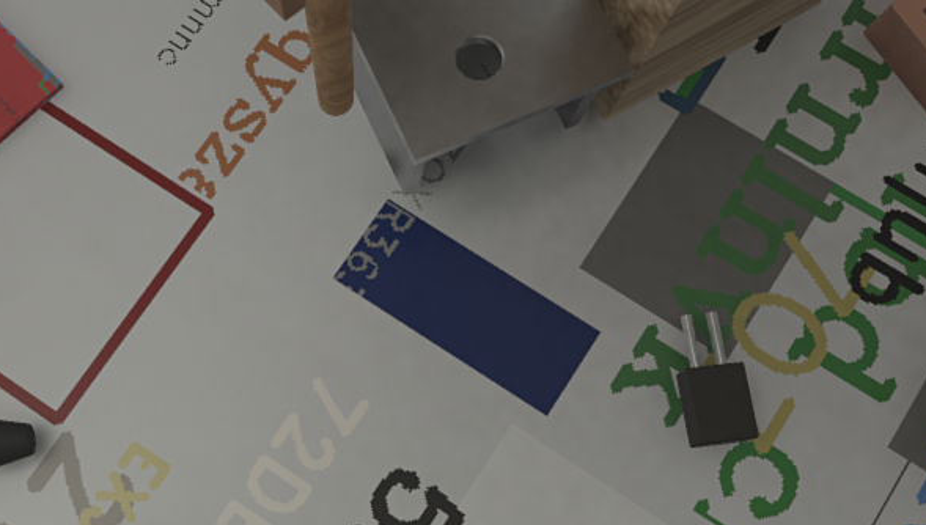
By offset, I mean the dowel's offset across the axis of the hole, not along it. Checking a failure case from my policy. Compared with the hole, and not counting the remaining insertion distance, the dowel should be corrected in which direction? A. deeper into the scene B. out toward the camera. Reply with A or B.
A

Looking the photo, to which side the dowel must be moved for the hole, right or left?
Right

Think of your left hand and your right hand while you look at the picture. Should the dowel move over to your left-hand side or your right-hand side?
It should move over to the right-hand side.

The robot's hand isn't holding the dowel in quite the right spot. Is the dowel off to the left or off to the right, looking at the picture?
It's off to the left.

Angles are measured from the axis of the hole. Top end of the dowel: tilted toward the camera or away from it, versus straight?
Toward

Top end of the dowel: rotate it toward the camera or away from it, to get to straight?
Away

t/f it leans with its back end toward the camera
true
